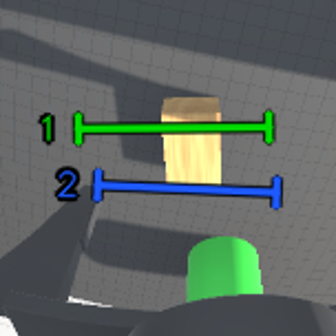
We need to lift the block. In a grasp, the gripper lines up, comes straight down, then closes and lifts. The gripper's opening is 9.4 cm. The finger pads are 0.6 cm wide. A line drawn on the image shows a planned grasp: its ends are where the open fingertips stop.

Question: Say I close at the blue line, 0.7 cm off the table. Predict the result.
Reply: The fingers miss it, and close on air.
